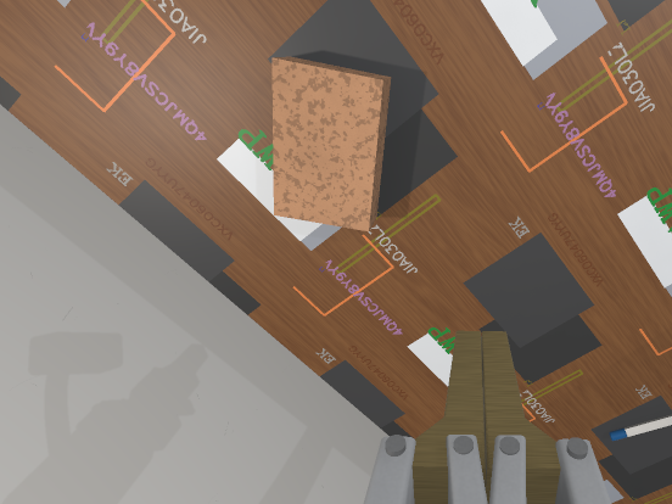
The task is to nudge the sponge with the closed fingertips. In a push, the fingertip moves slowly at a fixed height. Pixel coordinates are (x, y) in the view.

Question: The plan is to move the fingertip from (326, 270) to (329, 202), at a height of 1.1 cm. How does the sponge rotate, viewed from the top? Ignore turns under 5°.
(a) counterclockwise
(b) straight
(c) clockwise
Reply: b
